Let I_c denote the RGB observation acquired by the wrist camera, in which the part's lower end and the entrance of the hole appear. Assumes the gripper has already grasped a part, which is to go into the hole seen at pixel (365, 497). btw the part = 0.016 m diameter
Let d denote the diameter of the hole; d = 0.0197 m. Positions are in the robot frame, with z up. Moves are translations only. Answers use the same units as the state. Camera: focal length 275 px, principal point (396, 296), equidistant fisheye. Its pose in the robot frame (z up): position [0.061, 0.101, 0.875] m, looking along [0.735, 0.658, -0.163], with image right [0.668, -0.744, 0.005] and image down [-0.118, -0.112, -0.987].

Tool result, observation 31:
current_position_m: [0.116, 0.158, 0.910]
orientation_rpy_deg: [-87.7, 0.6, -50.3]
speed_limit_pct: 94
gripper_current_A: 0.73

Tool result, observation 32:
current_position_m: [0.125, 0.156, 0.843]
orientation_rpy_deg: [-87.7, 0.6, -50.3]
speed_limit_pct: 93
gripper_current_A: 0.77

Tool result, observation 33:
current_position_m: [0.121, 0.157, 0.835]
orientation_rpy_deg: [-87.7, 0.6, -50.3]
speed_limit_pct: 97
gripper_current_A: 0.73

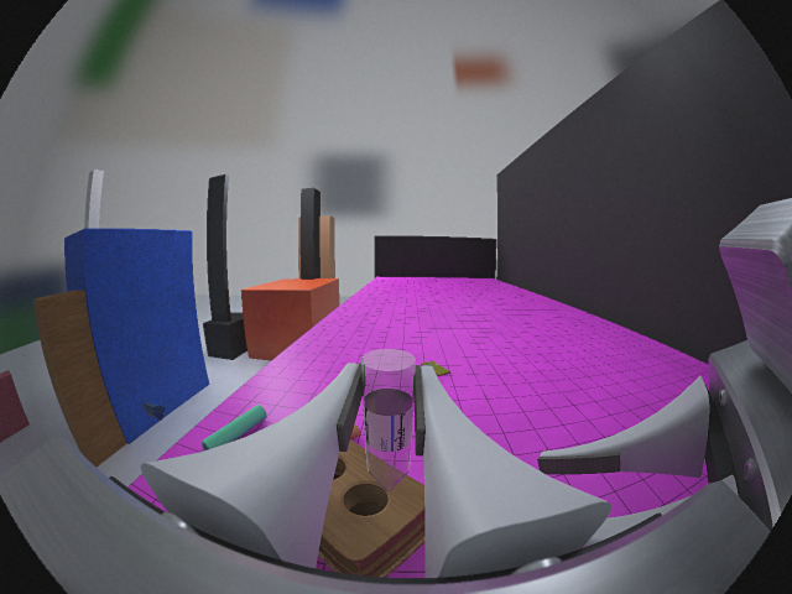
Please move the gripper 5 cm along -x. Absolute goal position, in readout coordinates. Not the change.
[0.071, 0.157, 0.835]
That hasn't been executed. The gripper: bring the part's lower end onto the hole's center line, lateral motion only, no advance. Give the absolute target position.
[0.117, 0.167, 0.835]
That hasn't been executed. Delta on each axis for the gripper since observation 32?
[-0.004, 0.001, -0.008]
